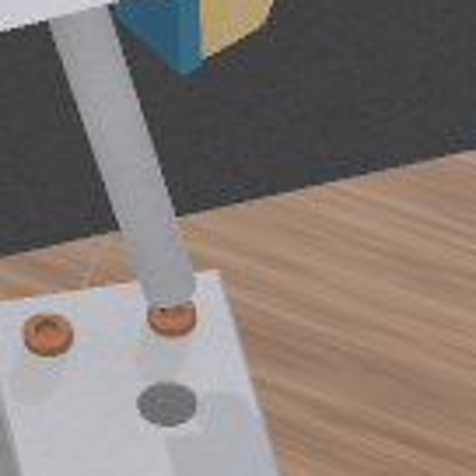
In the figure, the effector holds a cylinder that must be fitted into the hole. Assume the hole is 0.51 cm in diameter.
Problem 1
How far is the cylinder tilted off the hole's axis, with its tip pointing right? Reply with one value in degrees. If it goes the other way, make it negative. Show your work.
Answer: Tip at [169, 285]
30 mm back along its center line: [95, 67]
If it were straight, that would be at [158, 28]
The difference has a component of 64.3 px left
At about 13.01 px/mm, that's 64.3 / 13.01 = 4.9 mm
Its back end leans asin(4.9 / 30) = 9° that way, so its tip points right
Final answer: 9
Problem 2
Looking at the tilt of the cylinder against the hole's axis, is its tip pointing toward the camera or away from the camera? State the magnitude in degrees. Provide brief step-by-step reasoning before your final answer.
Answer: If it were straight, the cylinder would be seen about 42° from end-on
It's seen about 36° from end-on
Its back end leans 42 - 36 = 6° toward the camera, so its tip points away from the camera
Final answer: away, 6°
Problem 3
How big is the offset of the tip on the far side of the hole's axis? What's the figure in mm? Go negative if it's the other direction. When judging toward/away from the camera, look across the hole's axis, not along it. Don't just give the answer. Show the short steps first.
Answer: Tip at [169, 285], hole at [167, 403]
Gap along the axis ≈ 15.4 mm
Pushed straight in, it lands at [173, 402]
Its miss has a component of 0.8 px away from the camera
Scale that way ≈ 8.65 px/mm
Offset = 0.8 / 8.65 = 0.1 mm
Final answer: 0.1
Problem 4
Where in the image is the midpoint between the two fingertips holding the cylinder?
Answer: [48, 102]
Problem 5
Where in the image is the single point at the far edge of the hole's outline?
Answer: [166, 381]
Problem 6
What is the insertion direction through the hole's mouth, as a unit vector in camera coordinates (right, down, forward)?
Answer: [-0.14, 0.57, 0.81]
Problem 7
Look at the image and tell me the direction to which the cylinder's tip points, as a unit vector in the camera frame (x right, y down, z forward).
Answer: [0.01, 0.45, 0.89]
